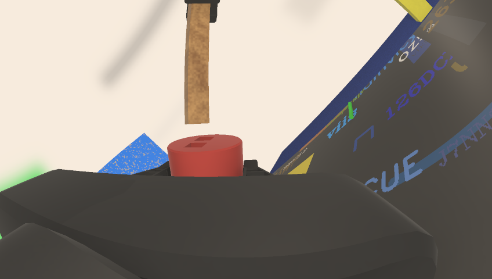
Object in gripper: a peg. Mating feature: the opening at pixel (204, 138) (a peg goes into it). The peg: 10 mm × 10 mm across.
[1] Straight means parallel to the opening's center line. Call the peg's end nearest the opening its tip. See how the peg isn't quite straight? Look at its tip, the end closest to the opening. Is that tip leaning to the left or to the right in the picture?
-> Left
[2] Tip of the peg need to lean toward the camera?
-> No
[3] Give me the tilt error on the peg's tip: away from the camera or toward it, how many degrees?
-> Toward the camera, 7°
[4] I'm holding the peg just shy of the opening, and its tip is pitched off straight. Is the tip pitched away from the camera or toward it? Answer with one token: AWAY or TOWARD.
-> TOWARD
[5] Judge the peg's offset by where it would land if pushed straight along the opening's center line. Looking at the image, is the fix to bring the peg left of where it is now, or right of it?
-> The fix is to bring it right.
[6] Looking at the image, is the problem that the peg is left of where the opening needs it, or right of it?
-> It's left of it.
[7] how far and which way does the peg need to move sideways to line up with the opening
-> 4 mm right
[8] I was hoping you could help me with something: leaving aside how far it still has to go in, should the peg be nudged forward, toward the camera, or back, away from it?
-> back
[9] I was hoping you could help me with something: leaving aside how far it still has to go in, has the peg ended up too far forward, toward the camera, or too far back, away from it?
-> forward
